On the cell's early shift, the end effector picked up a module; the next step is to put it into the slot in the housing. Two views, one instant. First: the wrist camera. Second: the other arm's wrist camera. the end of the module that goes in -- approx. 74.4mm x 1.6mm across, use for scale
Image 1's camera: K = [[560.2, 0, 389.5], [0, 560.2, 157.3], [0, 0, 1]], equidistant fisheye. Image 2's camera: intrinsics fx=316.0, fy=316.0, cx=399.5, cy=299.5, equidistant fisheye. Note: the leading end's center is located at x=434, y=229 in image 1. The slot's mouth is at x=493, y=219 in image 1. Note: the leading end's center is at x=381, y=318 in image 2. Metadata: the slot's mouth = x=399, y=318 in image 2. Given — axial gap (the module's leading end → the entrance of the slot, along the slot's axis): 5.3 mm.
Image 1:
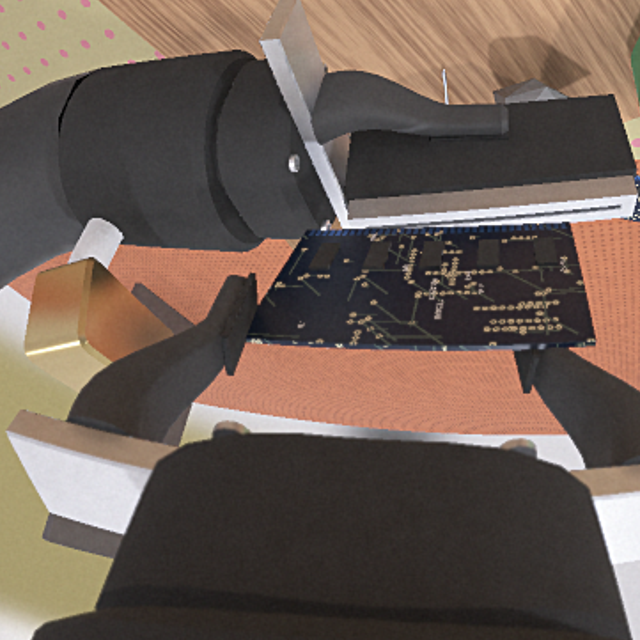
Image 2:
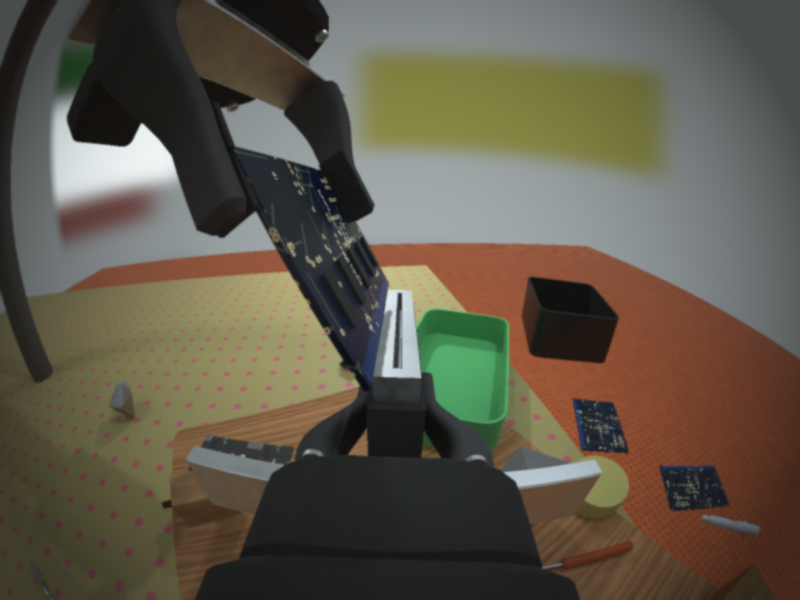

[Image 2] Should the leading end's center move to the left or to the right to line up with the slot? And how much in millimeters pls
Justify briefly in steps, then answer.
Leading end at x=381, y=318, slot at x=399, y=318
Gap along the axis ≈ 5.3 mm
Pushed straight in, it lands at x=381, y=335
Its miss has a component of 17.6 px to the left
Scale that way ≈ 3.08 px/mm
Offset = 17.6 / 3.08 = 5.7 mm
Answer: right, 5.7 mm
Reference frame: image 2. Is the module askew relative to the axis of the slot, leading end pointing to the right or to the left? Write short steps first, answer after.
Leading end at x=381, y=318
50 mm back along its center line: x=298, y=166
If it were straight, that would be at x=385, y=144
The difference has a component of 86.2 px to the left
At about 3.58 px/mm, that's 86.2 / 3.58 = 24.1 mm
Its rear end leans asin(24.1 / 50) = 29° that way, so its leading end points to the right
Answer: right
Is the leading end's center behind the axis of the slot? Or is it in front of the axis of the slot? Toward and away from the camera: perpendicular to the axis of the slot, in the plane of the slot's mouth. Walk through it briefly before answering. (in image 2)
Image 2: leading end at x=381, y=318, slot at x=399, y=318
Image 1: leading end at x=434, y=229, slot at x=493, y=219
Let g be the gap along the axis, d the offset away from image 2's camera, and s the offset to the right in image 2
s ≈ -5.7 mm
In image 2 it looks -0.3 mm out along the axis: 0.95 g + 0.32 d + 0.01 s = -0.3
In image 1 it looks -16.4 mm across the axis (right is positive): 1.0 d + 0.02 s = -16.4
Solving: g = 5.2 mm, d = -16.3 mm
Answer: in front
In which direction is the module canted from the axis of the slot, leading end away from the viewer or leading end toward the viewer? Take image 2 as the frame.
away
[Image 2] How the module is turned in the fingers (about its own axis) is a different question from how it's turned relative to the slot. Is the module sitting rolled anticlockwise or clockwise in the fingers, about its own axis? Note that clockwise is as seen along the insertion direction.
anticlockwise
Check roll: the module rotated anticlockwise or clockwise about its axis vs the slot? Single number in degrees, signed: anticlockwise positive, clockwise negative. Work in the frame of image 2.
-1
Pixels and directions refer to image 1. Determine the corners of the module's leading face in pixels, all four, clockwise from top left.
x=312, y=229, x=564, y=221, x=563, y=226, x=313, y=234
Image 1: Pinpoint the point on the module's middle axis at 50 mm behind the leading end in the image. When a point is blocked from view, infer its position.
x=408, y=345
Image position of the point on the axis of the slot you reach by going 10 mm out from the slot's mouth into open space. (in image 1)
x=495, y=249
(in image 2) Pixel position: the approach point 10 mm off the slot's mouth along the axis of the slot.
x=400, y=290
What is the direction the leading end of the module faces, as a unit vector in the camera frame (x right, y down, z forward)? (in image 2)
[0.45, 0.85, 0.28]
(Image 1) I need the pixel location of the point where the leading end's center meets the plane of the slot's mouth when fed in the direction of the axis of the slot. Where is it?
x=434, y=213
